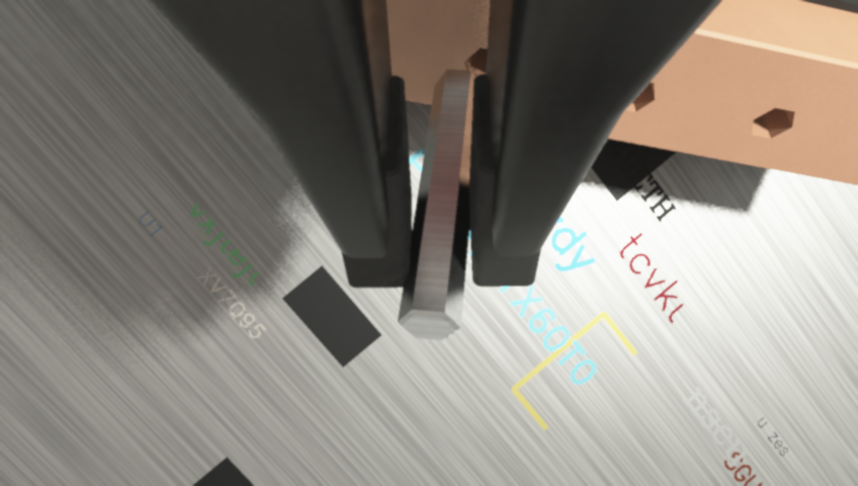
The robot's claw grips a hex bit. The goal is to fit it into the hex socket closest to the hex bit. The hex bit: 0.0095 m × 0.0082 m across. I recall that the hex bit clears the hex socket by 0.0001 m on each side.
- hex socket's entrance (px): x=486, y=66
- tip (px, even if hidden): x=458, y=84
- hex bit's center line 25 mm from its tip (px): x=447, y=178
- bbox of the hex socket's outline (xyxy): [464, 48, 507, 83]
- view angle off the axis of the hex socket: 38°
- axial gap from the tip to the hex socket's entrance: 10.4 mm
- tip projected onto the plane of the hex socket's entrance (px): x=459, y=52
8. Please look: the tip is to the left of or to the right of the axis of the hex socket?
left
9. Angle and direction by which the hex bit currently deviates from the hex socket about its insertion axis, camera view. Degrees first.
13° counterclockwise
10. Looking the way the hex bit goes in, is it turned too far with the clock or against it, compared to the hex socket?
Against it
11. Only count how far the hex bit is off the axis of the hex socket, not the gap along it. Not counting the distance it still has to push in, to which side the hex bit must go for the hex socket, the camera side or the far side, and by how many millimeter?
To the far side, 3.6 mm.
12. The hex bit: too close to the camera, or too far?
Too close
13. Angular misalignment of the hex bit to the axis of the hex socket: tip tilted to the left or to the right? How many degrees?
4° right
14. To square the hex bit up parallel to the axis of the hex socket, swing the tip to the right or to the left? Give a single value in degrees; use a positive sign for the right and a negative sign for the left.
-4
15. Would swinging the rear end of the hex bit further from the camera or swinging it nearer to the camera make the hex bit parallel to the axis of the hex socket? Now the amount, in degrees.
1° nearer
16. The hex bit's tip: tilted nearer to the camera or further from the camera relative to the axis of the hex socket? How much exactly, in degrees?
1° nearer
